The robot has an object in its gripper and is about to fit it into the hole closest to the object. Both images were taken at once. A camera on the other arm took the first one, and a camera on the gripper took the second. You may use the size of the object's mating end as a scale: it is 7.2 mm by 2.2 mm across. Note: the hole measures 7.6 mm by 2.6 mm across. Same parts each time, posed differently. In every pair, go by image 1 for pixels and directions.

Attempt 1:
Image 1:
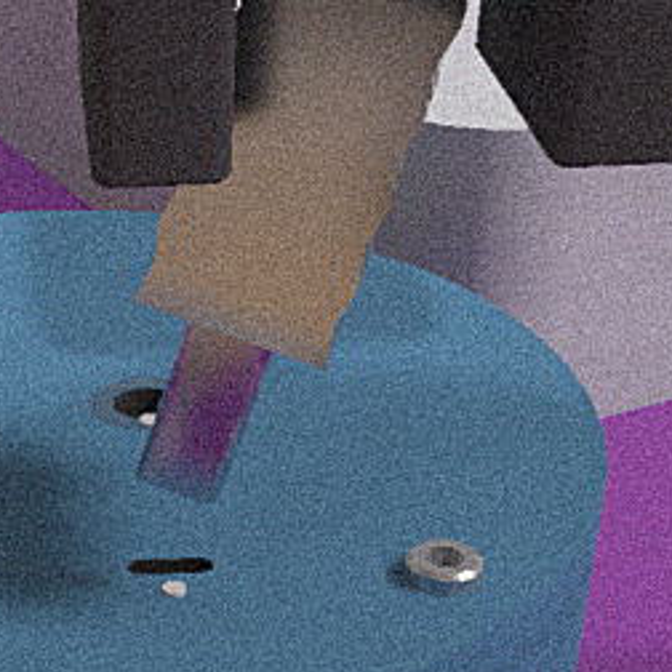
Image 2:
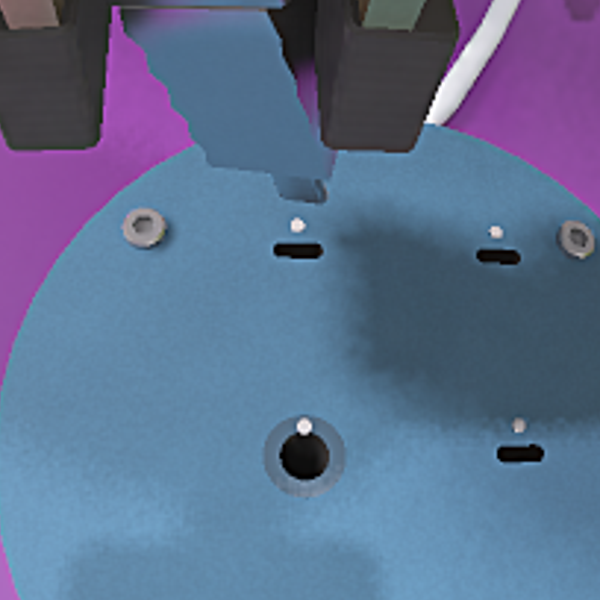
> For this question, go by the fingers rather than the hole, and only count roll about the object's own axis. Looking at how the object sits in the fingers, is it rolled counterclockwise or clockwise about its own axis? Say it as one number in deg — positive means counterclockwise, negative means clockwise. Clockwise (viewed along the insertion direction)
-16
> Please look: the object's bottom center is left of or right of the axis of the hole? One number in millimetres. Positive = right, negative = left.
+0.4
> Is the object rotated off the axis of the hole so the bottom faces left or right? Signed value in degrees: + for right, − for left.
-17
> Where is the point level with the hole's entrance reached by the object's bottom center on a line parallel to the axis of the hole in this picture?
(174, 589)

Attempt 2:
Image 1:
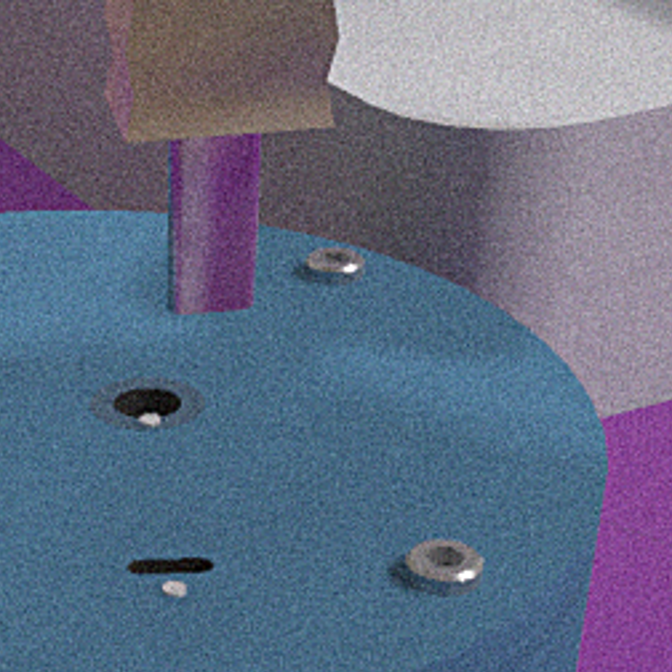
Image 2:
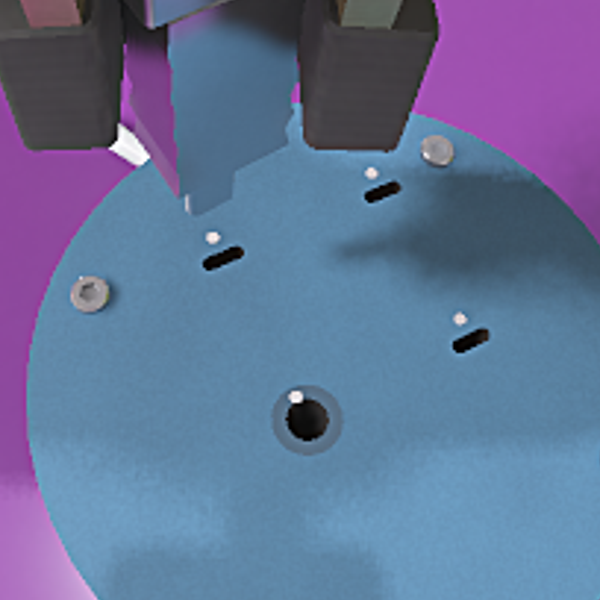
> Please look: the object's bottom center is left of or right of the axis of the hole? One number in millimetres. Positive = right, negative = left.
+2.9
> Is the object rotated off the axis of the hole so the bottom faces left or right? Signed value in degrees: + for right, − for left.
0
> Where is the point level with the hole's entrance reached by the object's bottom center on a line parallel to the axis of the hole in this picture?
(203, 556)

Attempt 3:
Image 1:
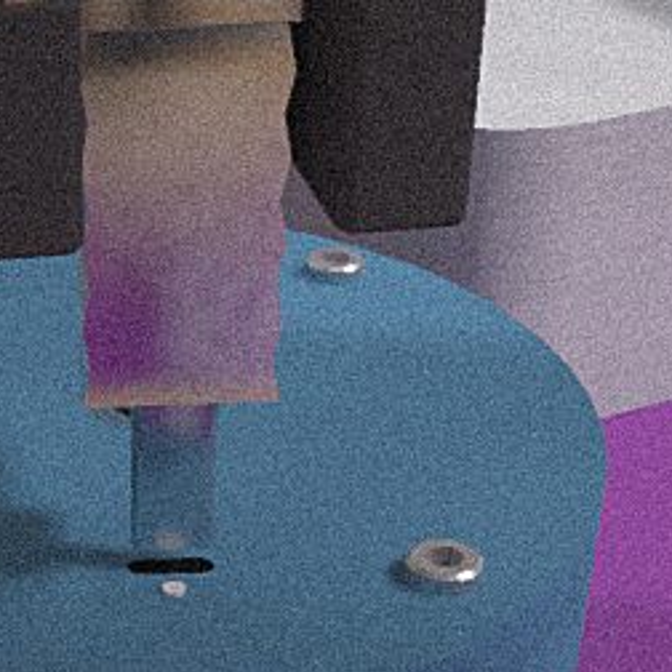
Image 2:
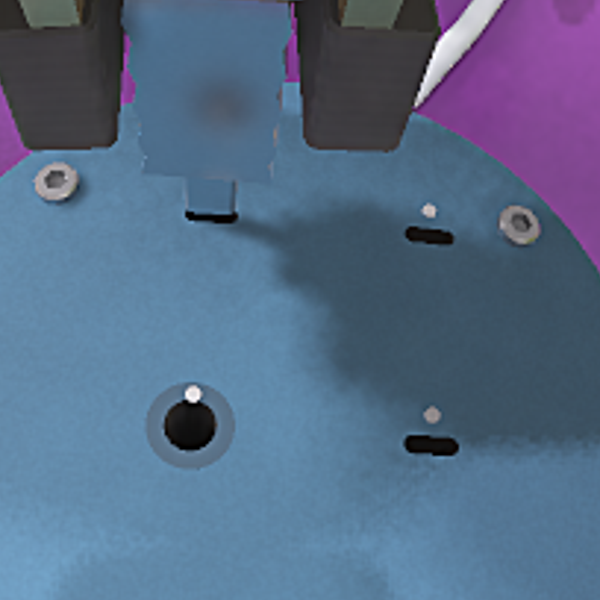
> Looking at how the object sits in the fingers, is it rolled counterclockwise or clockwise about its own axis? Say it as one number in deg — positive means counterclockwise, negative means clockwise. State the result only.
-5
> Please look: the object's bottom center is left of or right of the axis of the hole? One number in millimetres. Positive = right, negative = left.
+0.1
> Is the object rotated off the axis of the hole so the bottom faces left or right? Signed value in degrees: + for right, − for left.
0
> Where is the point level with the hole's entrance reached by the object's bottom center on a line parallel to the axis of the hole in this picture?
(172, 565)

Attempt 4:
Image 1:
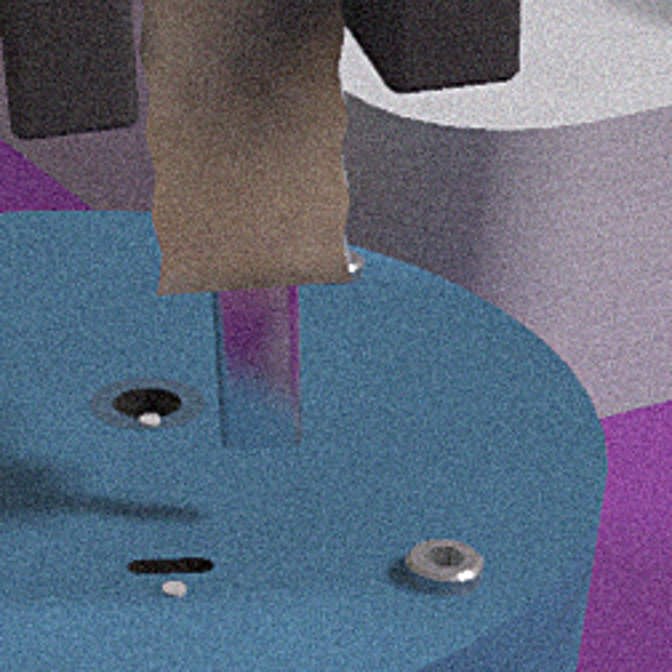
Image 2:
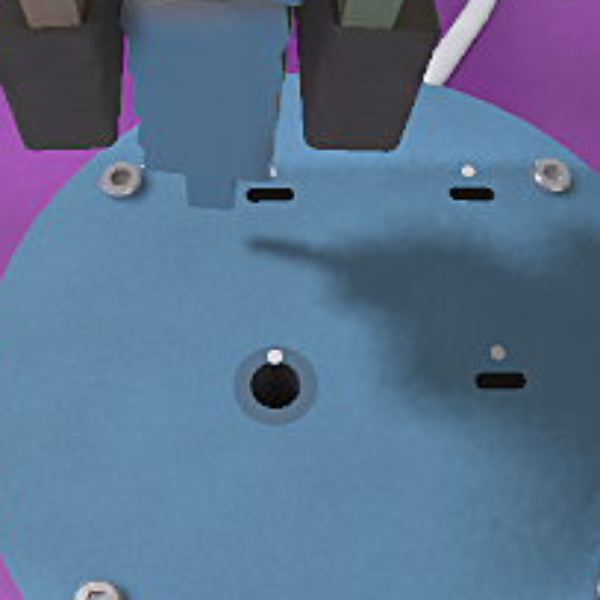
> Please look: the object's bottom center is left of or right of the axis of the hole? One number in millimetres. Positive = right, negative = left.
+7.6
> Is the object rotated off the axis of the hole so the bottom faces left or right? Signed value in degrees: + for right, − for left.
+5
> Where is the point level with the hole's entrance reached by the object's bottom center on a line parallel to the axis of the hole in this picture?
(258, 524)
